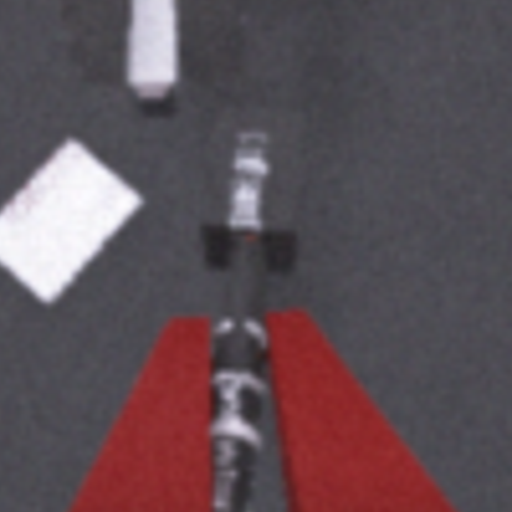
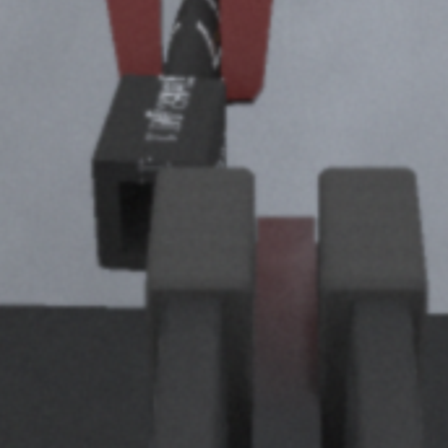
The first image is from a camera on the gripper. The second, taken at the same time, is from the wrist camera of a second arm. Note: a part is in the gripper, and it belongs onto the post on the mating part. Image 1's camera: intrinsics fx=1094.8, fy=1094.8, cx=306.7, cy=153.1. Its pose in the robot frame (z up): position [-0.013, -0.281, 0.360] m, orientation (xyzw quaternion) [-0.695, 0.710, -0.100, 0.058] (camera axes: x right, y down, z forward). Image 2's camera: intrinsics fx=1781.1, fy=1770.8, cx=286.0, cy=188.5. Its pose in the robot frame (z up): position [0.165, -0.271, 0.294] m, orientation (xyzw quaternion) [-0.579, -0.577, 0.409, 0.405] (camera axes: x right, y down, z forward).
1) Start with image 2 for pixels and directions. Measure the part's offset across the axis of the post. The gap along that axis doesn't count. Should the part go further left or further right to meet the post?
right

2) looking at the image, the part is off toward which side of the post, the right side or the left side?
the left side

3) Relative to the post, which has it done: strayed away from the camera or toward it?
away

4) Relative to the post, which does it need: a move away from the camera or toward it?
toward

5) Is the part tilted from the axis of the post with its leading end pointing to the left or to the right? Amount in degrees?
6° left

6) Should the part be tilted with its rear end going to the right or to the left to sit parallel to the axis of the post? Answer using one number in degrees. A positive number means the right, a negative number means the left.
-6

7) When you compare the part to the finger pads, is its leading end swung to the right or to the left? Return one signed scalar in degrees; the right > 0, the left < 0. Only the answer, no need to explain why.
-8

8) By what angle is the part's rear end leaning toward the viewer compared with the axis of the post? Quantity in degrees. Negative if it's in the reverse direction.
1
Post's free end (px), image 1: (154, 107)
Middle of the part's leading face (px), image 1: (260, 135)
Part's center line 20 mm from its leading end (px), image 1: (244, 300)
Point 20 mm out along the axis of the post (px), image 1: (149, 269)
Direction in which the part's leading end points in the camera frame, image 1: [0.06, -0.88, 0.46]
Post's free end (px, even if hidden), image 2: (286, 243)
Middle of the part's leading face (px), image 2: (149, 218)
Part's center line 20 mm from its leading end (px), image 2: (183, 102)
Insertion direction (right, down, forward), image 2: [0.00, 0.56, -0.83]
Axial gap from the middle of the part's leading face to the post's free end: 3.9 mm
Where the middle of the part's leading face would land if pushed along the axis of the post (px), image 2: (146, 244)
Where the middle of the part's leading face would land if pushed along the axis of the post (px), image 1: (259, 106)

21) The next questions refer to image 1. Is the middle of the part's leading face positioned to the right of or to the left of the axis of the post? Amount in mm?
12.2 mm right
